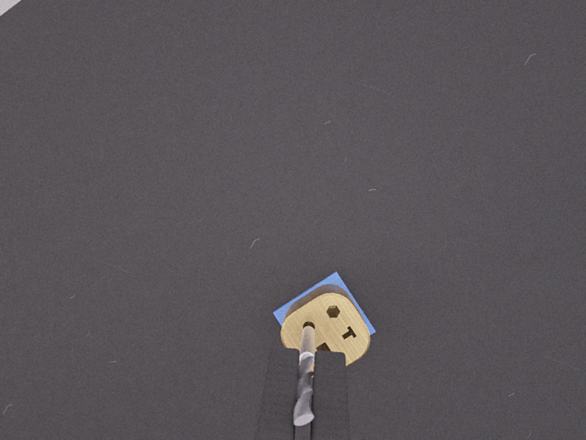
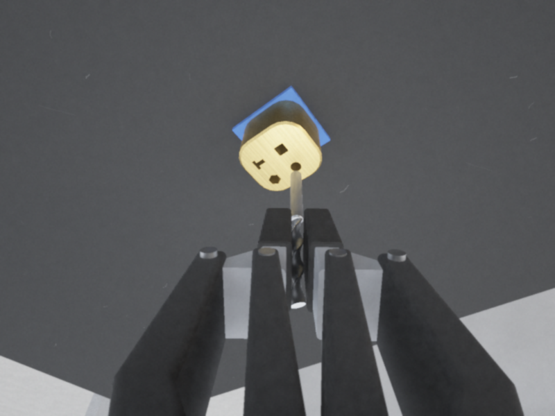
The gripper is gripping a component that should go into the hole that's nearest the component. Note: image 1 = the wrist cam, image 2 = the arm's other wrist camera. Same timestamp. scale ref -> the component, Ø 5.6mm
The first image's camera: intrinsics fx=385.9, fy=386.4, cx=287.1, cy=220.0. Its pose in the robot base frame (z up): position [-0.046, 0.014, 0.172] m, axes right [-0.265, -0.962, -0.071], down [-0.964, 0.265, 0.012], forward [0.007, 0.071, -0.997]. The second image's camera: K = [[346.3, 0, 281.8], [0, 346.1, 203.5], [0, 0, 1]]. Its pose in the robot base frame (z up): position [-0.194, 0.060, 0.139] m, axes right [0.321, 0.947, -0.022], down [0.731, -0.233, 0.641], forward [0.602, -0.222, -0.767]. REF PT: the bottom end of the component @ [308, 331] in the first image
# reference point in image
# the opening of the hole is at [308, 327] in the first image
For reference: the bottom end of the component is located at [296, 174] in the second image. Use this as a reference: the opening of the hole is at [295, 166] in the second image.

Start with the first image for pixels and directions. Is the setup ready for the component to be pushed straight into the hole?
Yes. It's lined up and straight, so push it straight in.
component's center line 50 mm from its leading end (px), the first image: [306, 377]
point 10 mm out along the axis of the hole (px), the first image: [308, 333]
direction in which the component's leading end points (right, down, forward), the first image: [0.07, -0.01, 1.00]
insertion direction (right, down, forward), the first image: [0.07, -0.01, 1.00]
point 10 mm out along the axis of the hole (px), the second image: [296, 177]
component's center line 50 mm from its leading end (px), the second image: [297, 246]
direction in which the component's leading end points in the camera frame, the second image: [0.02, -0.64, 0.77]
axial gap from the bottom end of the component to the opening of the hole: 7 mm
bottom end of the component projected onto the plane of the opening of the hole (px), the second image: [295, 166]
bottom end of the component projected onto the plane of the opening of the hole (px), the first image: [308, 327]
